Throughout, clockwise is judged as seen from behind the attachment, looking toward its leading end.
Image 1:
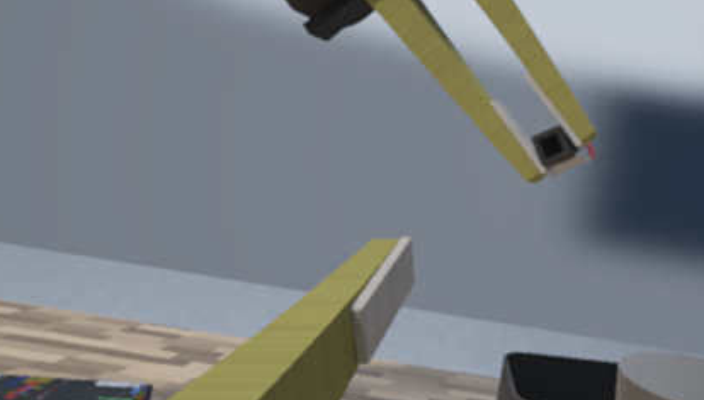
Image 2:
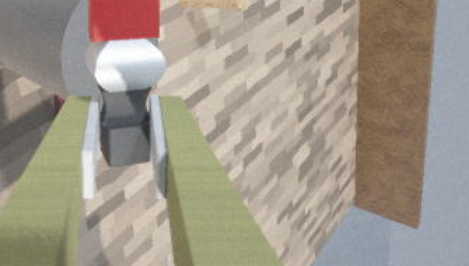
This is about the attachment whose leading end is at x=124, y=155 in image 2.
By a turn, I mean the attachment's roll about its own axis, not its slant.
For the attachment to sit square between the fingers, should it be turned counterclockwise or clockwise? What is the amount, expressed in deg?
clockwise, 14.5°

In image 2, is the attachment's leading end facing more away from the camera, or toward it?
away

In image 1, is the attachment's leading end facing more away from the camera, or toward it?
toward
